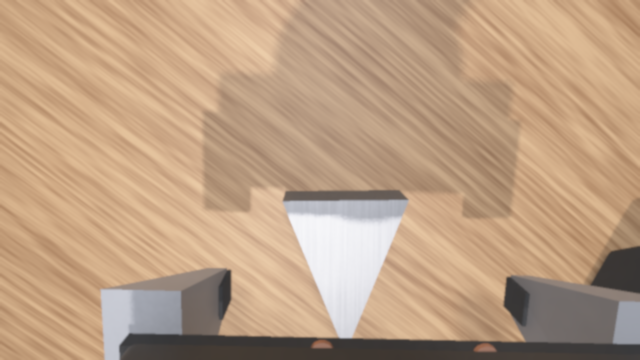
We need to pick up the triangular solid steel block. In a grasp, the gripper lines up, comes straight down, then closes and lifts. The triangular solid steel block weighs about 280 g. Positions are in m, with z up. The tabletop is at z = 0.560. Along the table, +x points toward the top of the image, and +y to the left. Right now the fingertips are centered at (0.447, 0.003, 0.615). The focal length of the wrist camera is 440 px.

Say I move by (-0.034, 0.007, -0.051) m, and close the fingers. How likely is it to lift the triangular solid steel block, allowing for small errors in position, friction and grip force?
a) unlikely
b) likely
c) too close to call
c
